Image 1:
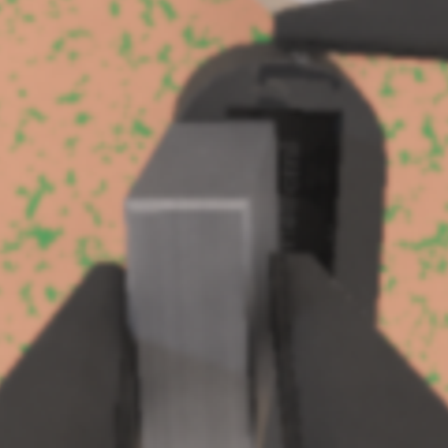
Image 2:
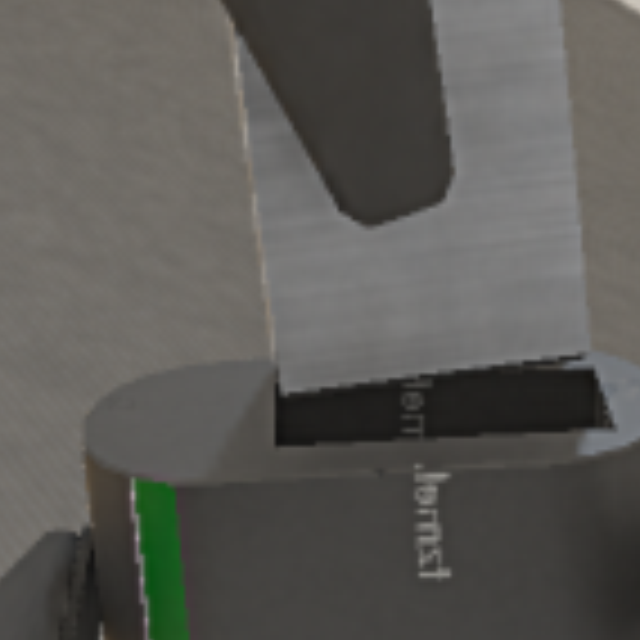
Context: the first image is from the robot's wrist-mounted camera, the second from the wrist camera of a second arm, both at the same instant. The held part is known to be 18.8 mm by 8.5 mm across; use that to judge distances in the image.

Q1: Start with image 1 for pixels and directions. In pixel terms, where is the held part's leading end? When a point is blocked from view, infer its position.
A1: [227, 233]
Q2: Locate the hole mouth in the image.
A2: [278, 227]
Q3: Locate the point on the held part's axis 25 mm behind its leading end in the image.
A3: [194, 328]
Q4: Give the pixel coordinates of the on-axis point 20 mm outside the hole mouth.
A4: [293, 284]
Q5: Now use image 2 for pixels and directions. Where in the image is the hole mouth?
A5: [441, 405]
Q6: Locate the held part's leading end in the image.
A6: [428, 363]
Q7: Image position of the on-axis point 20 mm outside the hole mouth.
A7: [429, 83]
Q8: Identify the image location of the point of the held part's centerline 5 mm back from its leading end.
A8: [420, 285]
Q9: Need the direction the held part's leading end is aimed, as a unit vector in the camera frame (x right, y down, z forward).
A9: [0.12, 0.90, 0.42]
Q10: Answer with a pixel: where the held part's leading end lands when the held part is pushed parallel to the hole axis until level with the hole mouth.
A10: [429, 378]
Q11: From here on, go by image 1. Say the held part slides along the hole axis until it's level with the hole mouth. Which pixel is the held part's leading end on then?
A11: [226, 230]
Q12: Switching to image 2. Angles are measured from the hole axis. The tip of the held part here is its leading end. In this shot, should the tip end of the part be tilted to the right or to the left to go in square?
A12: It should be tilted to the left.
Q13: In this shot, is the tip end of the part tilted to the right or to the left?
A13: It's tilted to the right.
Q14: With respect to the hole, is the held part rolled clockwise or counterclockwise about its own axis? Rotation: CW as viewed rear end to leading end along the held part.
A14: counterclockwise
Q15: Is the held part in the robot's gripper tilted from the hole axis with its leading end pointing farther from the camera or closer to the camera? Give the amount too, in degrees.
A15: closer, 6°
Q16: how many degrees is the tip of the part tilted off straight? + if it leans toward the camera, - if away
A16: +6°
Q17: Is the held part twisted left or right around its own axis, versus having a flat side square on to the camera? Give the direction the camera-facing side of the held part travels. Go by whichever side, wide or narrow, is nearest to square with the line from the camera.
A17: right
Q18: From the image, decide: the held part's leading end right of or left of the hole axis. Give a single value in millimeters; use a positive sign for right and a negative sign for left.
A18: -0.7
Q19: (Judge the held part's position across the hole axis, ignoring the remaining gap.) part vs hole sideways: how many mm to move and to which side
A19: 0.7 mm, right
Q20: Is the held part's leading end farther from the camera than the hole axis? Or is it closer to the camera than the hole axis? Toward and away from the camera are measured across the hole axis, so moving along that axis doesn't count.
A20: farther
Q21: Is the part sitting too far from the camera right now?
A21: Yes
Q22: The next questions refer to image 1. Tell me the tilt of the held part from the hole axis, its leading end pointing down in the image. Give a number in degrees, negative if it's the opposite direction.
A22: -3
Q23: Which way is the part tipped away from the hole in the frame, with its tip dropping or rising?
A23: rising
